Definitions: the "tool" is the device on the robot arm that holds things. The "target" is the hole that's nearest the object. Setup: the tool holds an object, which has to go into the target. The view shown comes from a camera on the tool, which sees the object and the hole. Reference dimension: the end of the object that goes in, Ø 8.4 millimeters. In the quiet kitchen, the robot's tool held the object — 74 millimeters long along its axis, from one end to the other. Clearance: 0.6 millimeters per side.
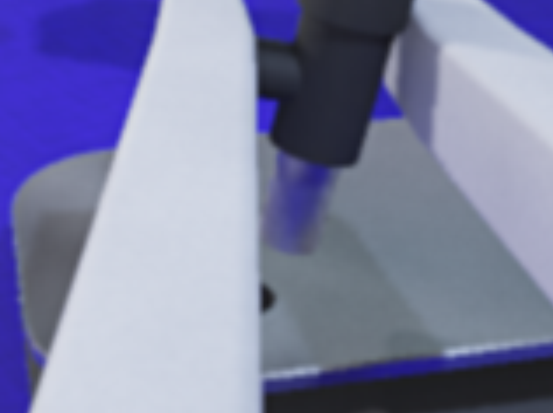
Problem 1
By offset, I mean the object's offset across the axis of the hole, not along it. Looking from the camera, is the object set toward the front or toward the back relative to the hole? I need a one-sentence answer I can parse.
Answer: It is set toward the front.
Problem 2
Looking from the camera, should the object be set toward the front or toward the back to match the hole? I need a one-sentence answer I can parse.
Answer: It should be set toward the back.
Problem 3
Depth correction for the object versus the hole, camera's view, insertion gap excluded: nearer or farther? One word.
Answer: farther
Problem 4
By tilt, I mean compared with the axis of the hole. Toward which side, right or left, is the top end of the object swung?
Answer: right
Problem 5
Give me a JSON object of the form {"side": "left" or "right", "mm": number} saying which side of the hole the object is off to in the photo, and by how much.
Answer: {"side": "right", "mm": 6}
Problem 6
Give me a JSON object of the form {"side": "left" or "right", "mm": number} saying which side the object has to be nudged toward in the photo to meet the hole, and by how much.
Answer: {"side": "left", "mm": 6}
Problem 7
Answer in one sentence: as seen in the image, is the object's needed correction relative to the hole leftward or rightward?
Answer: Its needed correction is leftward.
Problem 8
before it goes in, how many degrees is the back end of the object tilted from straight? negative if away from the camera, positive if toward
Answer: -3°
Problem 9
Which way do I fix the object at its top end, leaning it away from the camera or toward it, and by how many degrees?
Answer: Toward the camera, 3°
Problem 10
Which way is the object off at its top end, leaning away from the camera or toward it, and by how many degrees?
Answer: Away from the camera, 3°
